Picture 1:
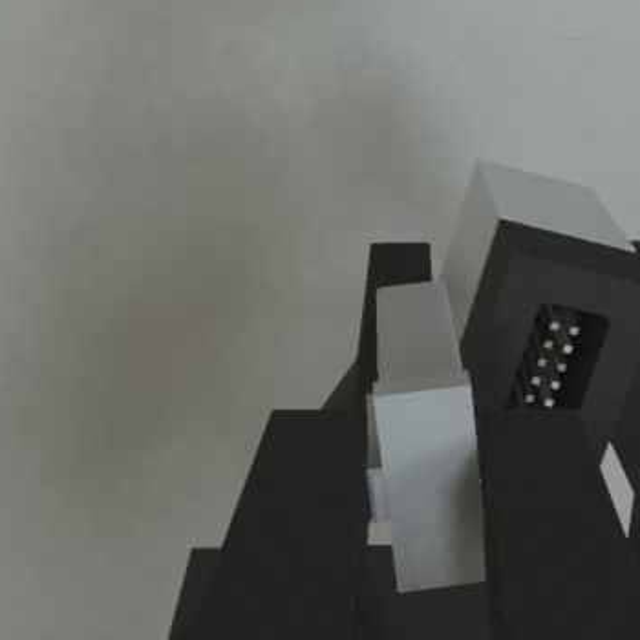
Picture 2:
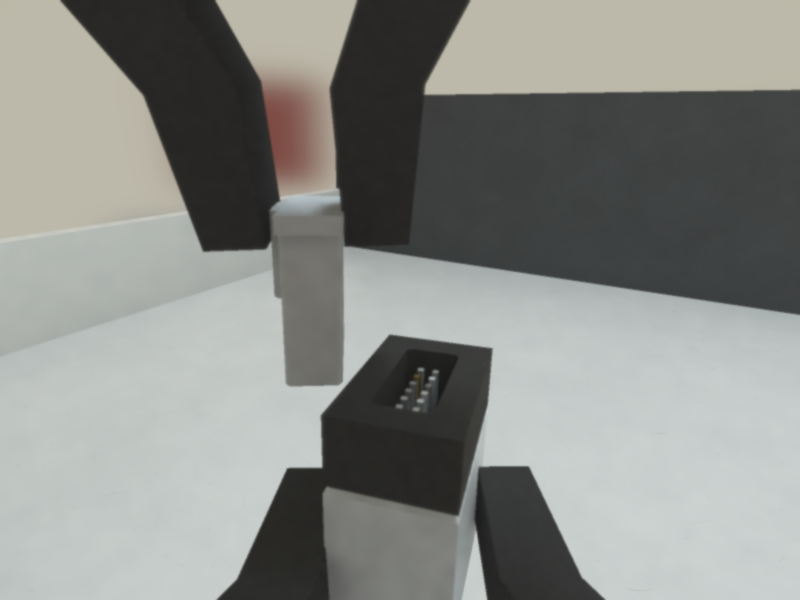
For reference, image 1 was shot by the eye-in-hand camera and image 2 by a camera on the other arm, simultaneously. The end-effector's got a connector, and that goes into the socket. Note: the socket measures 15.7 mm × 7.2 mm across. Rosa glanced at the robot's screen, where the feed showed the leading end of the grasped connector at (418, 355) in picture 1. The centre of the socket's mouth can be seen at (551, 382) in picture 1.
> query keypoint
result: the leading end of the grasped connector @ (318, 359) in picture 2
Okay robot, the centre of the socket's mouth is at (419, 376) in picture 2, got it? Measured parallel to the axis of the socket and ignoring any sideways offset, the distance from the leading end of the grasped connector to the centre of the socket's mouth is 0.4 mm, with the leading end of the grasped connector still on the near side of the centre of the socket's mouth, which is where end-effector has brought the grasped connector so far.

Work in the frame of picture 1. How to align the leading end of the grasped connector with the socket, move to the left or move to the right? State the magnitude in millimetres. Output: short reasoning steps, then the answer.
Leading end at (418, 355), socket at (551, 382)
Gap along the axis ≈ 0.4 mm
Pushed straight in, it lands at (418, 353)
Its miss has a component of 122.9 px to the left
Scale that way ≈ 10.49 px/mm
Offset = 122.9 / 10.49 = 11.7 mm
=> 11.7 mm right

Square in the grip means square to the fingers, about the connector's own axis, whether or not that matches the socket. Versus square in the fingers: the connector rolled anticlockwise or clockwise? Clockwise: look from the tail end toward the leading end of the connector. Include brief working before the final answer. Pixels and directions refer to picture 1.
Across its leading end, its midline runs from (384, 360) to (452, 351)
Square in the fingers, that would run from (384, 357) to (453, 354)
So it's rolled about 6° anticlockwise
=> anticlockwise

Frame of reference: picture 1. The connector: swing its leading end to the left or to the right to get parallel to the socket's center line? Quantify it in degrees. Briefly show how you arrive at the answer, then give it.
Leading end at (418, 355)
10 mm back along its center line: (425, 416)
If it were straight, that would be at (425, 416)
The difference has a component of 0.1 px to the right
At about 11.98 px/mm, that's 0.1 / 11.98 = 0.0 mm
Its tail end leans asin(0.0 / 10) = 0° that way
=> 0 deg

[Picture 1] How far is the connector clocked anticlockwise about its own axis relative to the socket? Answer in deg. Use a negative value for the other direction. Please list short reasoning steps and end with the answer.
Across its leading end, its midline runs from (384, 360) to (452, 351)
Matched to the socket, that would run from (385, 348) to (451, 363)
So it's rolled about 22° anticlockwise
=> 22

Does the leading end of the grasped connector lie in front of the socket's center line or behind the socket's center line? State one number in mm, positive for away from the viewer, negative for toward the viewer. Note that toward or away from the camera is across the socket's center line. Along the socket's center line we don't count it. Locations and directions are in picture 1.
-6.3

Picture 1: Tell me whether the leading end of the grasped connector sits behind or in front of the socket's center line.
in front
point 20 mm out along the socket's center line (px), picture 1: (603, 524)
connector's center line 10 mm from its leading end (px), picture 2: (316, 284)
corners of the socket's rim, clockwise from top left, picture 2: (408, 348), (459, 355), (433, 414), (369, 403)
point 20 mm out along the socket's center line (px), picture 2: (425, 212)
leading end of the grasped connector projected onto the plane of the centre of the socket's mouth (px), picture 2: (318, 362)

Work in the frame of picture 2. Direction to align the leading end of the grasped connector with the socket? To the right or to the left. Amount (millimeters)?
12.6 mm right

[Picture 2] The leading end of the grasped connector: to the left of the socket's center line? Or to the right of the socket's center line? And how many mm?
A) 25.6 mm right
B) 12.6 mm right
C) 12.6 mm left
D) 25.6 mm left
C
